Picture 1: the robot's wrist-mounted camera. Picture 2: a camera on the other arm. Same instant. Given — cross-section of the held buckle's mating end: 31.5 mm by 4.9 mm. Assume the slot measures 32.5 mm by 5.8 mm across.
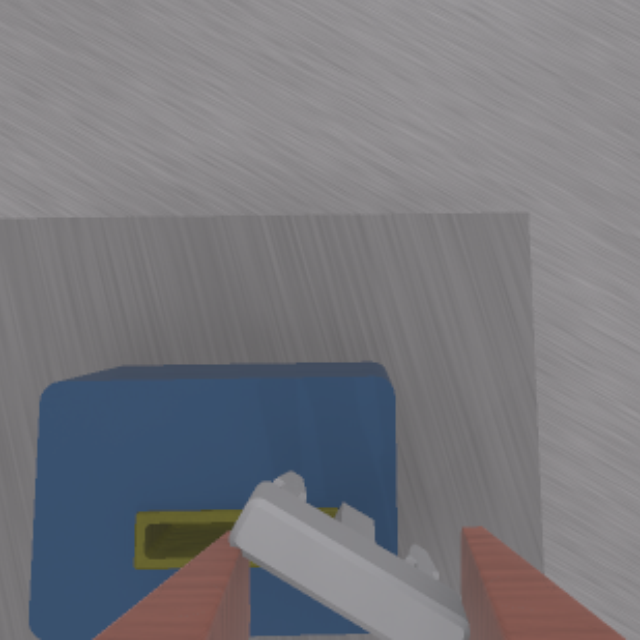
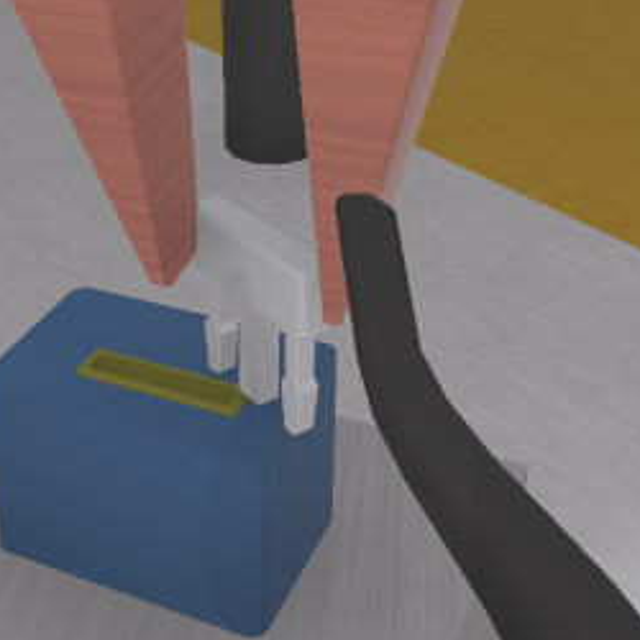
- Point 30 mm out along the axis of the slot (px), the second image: (157, 249)
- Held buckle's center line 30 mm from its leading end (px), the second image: (258, 263)
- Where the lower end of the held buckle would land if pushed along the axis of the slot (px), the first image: (351, 522)

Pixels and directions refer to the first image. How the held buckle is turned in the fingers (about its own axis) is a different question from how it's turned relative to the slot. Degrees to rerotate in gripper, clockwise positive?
-30°

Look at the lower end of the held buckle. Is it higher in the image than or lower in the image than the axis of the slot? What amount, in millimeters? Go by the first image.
Higher, 2.7 mm

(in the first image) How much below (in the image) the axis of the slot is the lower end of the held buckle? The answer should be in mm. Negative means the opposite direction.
-2.7
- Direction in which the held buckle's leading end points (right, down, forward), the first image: [-0.02, 0.18, 0.98]
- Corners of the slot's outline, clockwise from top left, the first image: (145, 523), (329, 520), (329, 555), (143, 559)
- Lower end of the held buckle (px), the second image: (259, 395)
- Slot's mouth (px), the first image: (237, 539)

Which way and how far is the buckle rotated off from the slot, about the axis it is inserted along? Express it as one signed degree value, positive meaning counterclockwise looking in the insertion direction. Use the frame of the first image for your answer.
-30°

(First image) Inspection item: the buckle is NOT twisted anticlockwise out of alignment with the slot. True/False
True
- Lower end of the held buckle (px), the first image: (351, 523)
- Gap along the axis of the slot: 0.2 mm
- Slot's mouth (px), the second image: (163, 378)
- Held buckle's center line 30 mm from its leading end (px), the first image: (349, 572)
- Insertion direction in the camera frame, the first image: [-0.02, 0.18, 0.98]
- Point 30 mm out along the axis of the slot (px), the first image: (209, 593)
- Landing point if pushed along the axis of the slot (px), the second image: (259, 396)
